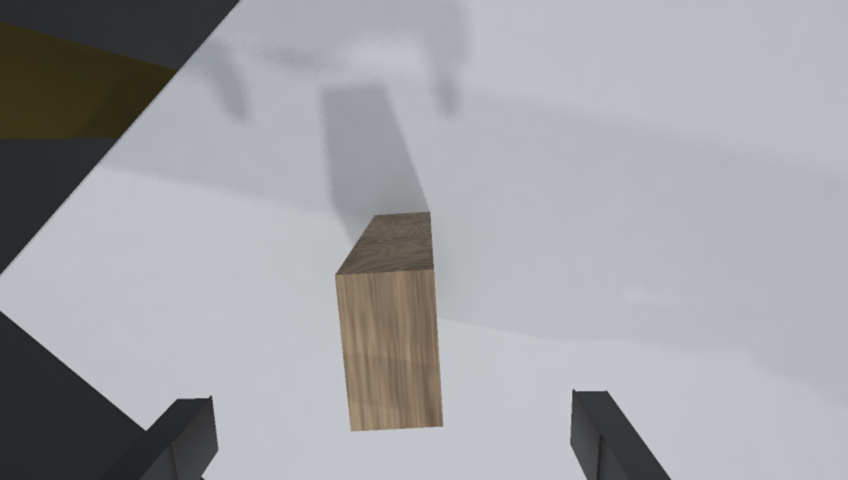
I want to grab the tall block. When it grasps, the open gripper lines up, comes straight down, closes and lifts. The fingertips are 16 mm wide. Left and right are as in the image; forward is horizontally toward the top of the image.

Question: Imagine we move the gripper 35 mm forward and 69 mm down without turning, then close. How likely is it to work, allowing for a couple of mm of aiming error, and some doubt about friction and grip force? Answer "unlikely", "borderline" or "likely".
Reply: borderline

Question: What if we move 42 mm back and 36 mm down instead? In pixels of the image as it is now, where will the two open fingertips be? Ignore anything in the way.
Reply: (269, 472) and (533, 467)

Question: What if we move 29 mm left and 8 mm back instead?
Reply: (110, 449) and (460, 443)

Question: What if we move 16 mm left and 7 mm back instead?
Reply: (157, 446) and (508, 440)

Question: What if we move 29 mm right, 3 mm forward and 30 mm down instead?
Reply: (344, 361) and (635, 356)
